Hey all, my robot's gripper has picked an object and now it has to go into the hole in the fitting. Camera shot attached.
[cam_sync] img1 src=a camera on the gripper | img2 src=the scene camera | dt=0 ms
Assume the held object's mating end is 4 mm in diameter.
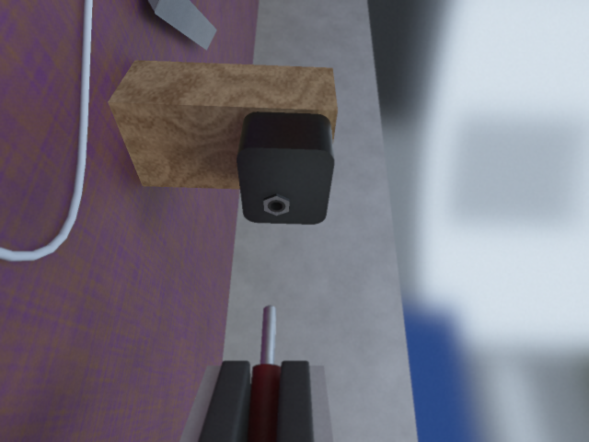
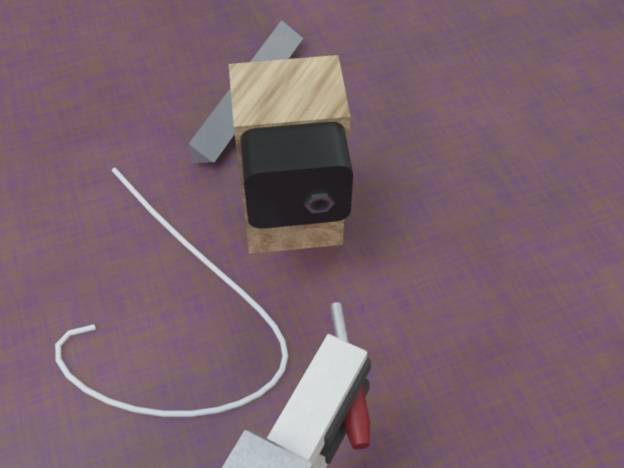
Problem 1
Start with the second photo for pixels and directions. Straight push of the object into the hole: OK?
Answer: Yes. It's lined up and straight, so push it straight in.
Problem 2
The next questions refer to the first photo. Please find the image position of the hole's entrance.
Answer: (276, 206)
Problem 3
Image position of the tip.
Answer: (269, 307)
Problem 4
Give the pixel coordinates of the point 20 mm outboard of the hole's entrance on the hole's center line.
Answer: (274, 248)
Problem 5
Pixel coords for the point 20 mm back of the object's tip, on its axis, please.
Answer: (266, 375)
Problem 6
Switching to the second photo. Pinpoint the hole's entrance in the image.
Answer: (319, 204)
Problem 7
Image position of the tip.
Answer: (335, 304)
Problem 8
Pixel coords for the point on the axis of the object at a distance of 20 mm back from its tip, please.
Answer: (345, 357)
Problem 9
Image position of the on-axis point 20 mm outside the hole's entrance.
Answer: (326, 250)
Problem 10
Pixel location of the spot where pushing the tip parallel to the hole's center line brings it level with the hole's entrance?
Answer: (320, 205)
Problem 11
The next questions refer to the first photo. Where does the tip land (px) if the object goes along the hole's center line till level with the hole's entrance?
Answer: (276, 206)
